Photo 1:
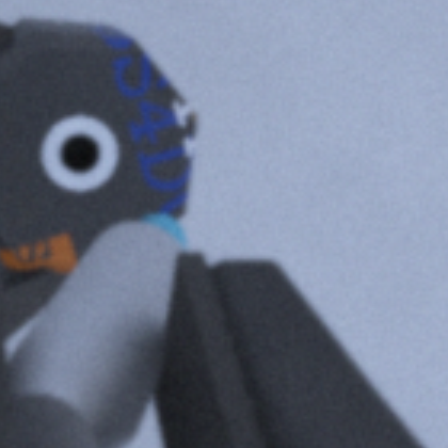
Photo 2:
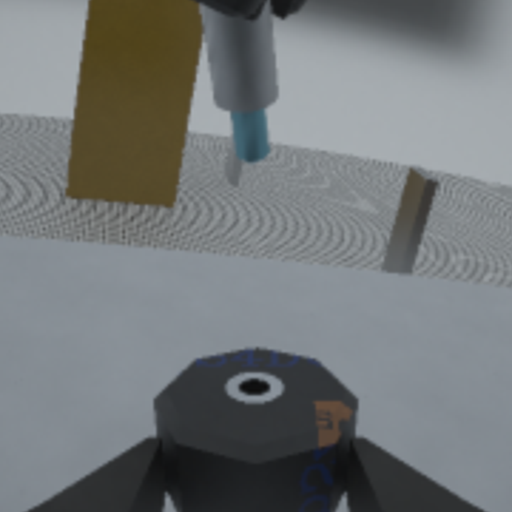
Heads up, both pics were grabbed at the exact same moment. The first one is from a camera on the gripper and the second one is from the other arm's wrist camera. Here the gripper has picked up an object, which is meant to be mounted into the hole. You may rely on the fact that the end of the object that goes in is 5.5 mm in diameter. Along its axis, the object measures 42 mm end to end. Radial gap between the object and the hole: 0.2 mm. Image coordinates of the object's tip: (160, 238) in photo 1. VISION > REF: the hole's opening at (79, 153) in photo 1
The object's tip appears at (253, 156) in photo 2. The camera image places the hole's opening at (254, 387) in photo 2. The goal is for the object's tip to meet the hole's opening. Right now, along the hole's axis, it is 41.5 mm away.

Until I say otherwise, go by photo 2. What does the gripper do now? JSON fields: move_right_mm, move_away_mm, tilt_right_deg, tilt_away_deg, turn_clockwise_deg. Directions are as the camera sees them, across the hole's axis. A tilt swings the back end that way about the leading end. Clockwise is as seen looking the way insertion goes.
{"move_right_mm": 0.1, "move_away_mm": -2.4, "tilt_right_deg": 5, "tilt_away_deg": 21, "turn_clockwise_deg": 0}
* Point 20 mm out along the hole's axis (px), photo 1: (103, 190)
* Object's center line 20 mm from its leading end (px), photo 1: (119, 311)
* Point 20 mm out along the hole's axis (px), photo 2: (254, 285)
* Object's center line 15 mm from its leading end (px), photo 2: (243, 73)
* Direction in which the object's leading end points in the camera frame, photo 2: [0.09, 0.65, 0.75]
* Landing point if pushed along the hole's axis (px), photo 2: (253, 380)
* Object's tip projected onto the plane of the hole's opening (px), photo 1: (96, 147)
